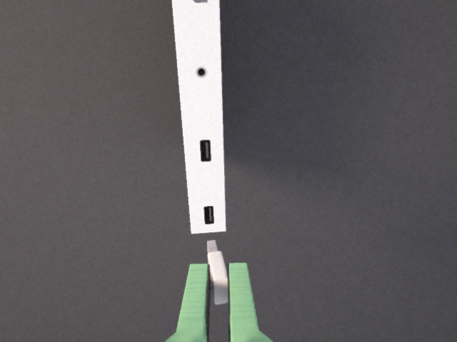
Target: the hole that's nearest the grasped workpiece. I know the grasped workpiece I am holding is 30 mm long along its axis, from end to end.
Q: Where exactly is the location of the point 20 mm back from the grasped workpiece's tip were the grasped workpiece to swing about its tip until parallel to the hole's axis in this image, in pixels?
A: x=213, y=274
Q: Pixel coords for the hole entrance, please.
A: x=209, y=215
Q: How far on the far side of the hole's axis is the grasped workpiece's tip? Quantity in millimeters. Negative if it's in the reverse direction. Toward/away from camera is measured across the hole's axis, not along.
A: 0.0
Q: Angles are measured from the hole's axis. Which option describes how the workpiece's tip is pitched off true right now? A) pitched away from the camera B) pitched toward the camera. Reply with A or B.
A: B
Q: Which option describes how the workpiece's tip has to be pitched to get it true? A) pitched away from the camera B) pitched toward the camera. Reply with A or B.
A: A
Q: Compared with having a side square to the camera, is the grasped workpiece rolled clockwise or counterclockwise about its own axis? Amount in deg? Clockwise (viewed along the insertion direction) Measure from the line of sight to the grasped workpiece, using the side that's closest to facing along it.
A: 8 degrees clockwise
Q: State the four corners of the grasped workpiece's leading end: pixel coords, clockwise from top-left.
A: x=207, y=240, x=215, y=239, x=215, y=256, x=207, y=257
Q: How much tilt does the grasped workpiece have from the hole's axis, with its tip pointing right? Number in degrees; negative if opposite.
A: -5
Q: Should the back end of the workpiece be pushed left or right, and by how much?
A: Left, 5°
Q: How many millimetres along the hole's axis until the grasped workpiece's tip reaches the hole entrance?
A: 32.8 mm
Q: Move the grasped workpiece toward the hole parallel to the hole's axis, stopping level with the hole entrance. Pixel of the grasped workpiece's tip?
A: x=208, y=215
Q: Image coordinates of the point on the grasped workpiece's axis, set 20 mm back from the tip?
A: x=217, y=275
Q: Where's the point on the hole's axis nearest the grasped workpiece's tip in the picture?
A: x=211, y=248
